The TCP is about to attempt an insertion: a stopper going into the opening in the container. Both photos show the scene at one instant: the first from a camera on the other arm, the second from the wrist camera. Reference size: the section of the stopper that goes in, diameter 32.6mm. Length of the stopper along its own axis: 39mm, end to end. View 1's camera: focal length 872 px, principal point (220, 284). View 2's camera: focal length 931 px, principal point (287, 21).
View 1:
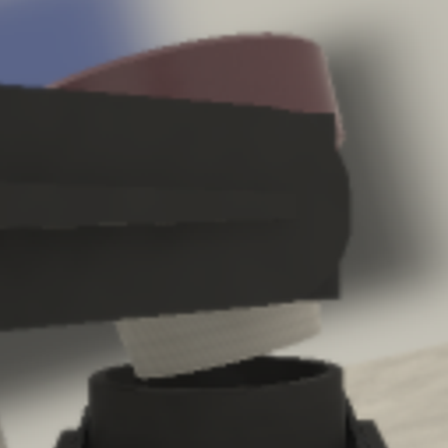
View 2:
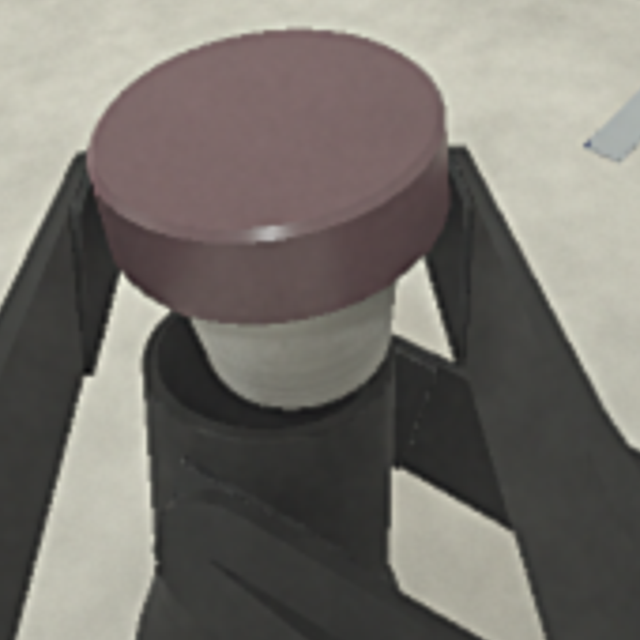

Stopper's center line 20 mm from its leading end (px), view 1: (195, 216)
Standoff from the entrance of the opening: 2.9 mm
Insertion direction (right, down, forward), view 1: [0.03, 1.00, 0.04]
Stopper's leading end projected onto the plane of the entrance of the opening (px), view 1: (229, 373)

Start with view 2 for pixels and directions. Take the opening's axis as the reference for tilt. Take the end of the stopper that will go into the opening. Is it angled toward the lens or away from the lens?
Away from the lens

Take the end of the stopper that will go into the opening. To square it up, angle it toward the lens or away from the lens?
Toward the lens

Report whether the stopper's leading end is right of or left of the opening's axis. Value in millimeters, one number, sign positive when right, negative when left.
4.5
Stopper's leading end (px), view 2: (299, 331)
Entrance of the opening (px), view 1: (216, 370)
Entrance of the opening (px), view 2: (268, 348)
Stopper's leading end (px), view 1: (229, 353)
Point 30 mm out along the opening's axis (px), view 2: (265, 164)
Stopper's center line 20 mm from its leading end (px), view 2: (282, 225)

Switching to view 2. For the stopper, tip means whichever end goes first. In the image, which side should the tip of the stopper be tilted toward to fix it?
Left

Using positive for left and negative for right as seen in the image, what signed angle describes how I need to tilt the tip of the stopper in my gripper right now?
7°
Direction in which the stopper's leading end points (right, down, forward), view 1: [0.24, 0.97, 0.01]
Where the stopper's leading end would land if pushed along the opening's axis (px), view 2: (299, 347)
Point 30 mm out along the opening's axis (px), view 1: (209, 164)

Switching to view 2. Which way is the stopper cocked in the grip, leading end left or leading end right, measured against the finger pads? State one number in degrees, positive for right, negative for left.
7
